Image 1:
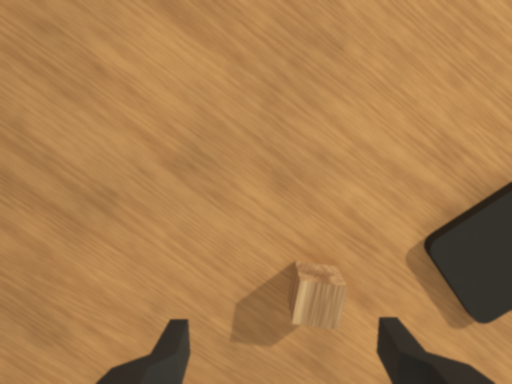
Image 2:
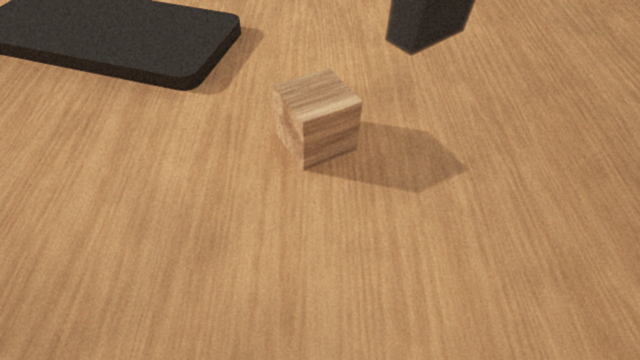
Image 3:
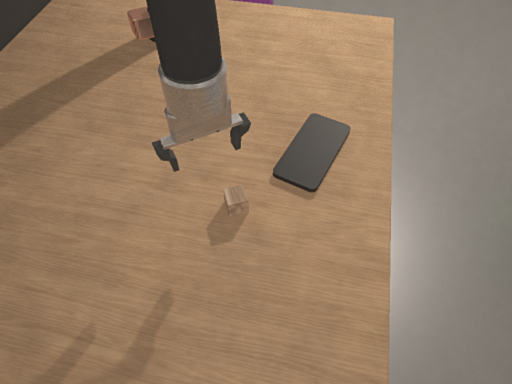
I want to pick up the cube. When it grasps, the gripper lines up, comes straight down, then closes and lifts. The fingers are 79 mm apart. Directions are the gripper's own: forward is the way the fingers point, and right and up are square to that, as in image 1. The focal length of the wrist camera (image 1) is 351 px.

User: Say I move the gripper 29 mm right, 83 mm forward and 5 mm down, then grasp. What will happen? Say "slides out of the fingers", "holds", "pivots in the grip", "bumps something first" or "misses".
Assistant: slides out of the fingers

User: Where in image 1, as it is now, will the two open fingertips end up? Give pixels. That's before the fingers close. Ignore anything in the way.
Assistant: [258, 264] and [379, 263]

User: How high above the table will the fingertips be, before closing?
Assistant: 17 mm

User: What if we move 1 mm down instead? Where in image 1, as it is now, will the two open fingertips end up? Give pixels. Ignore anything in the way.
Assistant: [189, 339] and [377, 337]

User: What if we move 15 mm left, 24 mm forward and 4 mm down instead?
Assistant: [167, 313] and [329, 312]

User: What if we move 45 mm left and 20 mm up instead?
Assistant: [77, 295] and [270, 293]
